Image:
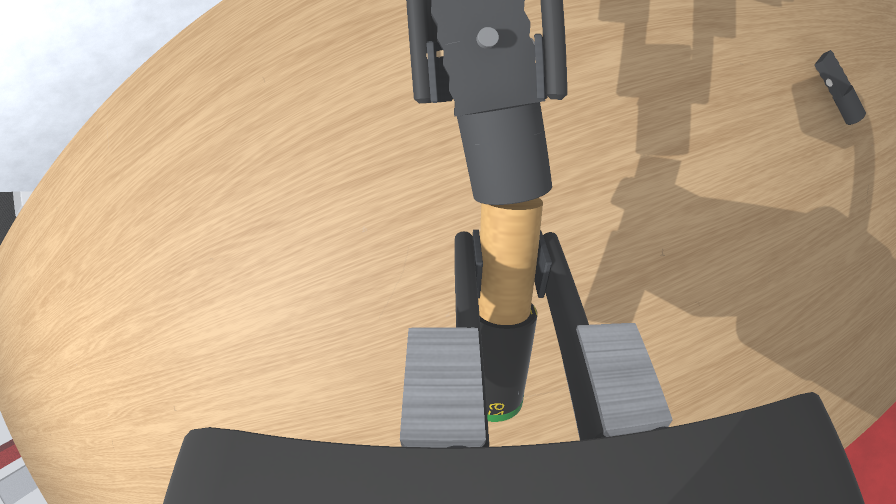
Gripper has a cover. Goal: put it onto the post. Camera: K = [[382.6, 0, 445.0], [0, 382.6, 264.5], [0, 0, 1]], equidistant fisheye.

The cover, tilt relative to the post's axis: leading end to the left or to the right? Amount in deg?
Right, 12°
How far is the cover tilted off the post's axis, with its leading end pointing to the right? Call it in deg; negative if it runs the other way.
+12
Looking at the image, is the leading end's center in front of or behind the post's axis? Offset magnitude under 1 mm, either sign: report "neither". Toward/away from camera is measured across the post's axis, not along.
neither
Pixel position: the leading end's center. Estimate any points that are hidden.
x=512, y=191
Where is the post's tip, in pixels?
x=512, y=199
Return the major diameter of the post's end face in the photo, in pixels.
61 px
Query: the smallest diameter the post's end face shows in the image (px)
18 px
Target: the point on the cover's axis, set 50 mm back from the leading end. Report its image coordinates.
x=478, y=13
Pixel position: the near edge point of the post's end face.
x=511, y=209
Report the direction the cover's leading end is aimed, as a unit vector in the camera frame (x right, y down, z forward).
[0.21, 0.88, 0.43]
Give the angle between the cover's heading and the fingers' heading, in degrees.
8°
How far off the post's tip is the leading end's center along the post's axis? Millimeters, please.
2 mm
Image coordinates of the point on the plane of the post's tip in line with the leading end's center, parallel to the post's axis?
x=512, y=199
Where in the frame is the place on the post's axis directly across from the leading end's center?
x=512, y=191
